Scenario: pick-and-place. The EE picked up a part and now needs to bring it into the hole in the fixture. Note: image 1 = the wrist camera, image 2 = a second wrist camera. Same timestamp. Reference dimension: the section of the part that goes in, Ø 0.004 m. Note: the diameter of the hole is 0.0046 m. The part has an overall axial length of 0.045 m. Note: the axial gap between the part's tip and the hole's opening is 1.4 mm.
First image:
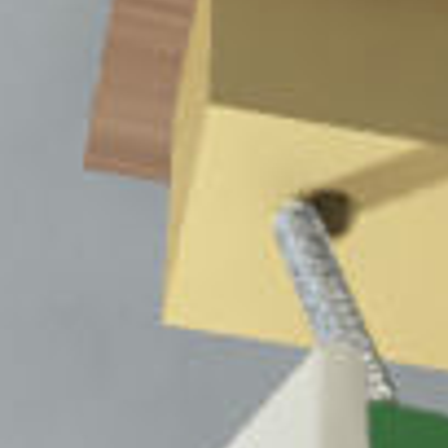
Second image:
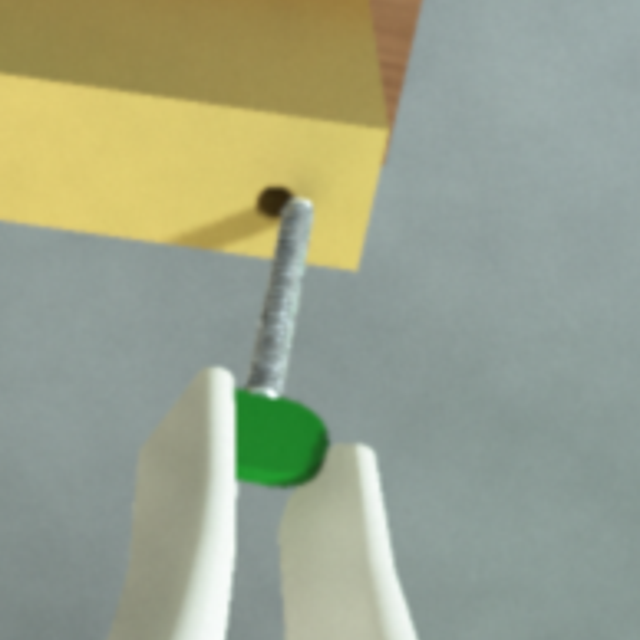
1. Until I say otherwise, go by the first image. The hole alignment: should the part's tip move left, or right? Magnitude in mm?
right, 2.9 mm

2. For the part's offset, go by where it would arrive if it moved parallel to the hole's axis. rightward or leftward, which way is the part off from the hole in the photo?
leftward

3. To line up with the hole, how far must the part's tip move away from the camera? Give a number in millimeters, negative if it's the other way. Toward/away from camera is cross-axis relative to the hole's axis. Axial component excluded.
0.4

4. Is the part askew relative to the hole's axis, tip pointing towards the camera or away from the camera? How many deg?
away, 3°

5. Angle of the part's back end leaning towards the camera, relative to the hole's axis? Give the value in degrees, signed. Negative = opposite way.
3

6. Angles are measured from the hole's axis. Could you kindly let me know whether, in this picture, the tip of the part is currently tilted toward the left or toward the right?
The tip is tilted toward the left.

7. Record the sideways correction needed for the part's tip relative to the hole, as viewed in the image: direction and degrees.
Right, 7°

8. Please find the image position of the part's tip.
(295, 222)

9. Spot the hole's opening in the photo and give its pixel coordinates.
(329, 217)

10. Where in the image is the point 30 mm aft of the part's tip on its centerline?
(363, 386)

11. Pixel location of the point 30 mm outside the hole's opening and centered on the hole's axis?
(349, 407)

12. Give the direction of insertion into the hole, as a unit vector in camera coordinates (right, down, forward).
[-0.05, -0.34, 0.94]

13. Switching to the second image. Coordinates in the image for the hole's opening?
(275, 203)

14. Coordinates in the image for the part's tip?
(298, 209)

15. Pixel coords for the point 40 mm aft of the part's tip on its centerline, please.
(254, 439)

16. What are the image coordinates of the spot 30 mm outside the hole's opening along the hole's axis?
(274, 347)

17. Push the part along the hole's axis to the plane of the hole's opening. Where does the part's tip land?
(298, 204)

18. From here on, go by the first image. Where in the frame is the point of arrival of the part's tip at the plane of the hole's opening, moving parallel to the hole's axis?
(294, 215)
